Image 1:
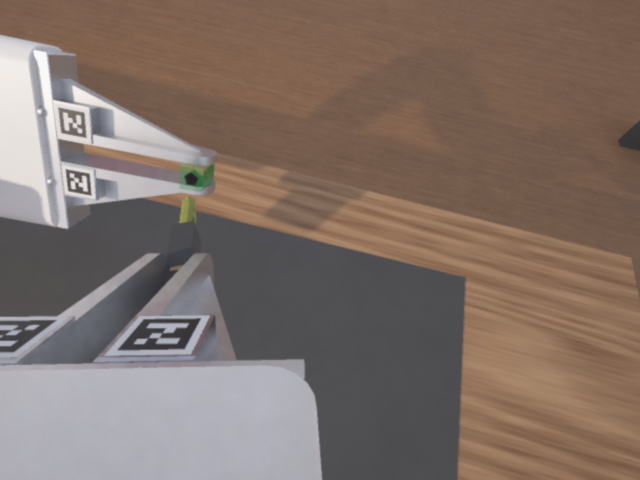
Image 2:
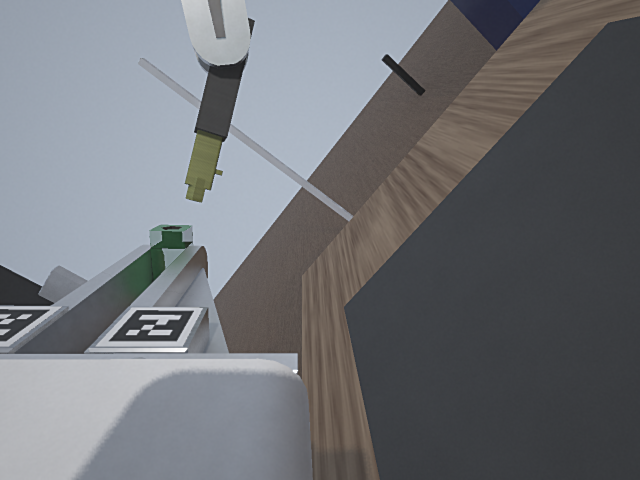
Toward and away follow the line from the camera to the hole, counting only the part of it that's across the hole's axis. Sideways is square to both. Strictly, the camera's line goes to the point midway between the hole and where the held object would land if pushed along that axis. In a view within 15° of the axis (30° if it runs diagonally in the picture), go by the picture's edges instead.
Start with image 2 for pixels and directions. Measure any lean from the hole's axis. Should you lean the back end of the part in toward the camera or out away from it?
toward

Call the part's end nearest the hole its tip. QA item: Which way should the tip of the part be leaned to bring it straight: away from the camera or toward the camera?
The tip should be leaned 9.4° away from the camera.

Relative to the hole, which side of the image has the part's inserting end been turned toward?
Left

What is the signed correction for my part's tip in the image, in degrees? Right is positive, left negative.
15.0°

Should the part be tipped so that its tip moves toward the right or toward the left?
Its tip should move toward the right.

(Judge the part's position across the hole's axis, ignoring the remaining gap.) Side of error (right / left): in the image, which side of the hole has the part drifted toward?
Right

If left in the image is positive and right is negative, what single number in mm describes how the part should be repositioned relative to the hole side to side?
+7.8 mm
